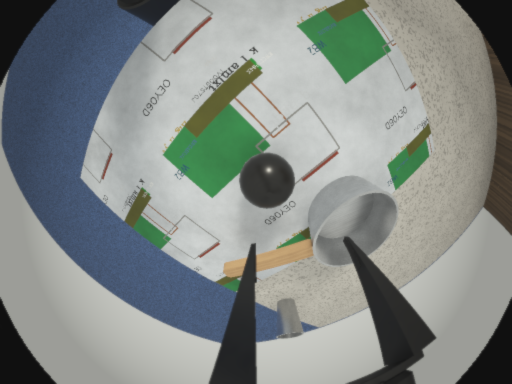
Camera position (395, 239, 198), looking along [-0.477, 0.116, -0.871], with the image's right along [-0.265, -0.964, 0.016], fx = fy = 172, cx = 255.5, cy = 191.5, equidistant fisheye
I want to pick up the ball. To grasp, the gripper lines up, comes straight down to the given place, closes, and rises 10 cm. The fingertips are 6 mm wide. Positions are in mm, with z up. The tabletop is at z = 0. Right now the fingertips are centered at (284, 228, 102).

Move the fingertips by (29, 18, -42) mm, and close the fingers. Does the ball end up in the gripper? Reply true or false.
false

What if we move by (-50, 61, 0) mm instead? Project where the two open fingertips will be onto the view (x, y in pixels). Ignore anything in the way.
(214, 283) and (286, 282)

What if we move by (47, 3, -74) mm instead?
(240, 161) and (312, 161)

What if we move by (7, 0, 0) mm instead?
(253, 239) and (344, 233)

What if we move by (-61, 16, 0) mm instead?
(256, 283) and (325, 277)

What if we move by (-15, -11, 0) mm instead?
(273, 253) and (352, 245)

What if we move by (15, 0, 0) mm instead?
(250, 232) and (344, 227)

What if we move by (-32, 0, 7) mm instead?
(265, 273) and (343, 264)

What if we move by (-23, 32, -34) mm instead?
(232, 242) and (303, 239)
